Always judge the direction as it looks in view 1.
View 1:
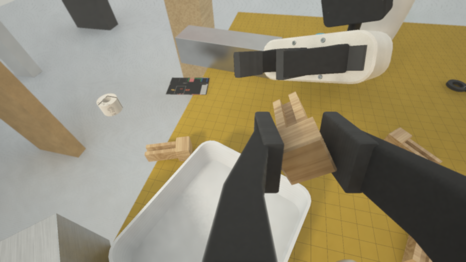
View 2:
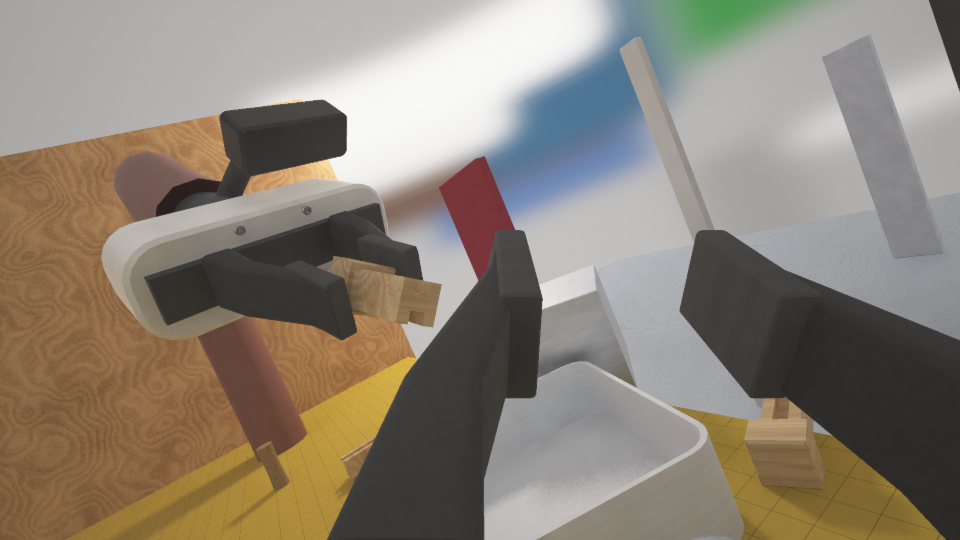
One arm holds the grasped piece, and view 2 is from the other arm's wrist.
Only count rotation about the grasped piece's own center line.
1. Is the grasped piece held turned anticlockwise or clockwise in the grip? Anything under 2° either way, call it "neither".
Anticlockwise
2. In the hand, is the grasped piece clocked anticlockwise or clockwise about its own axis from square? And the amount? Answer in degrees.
31.5° anticlockwise
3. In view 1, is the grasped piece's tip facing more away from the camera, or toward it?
Away
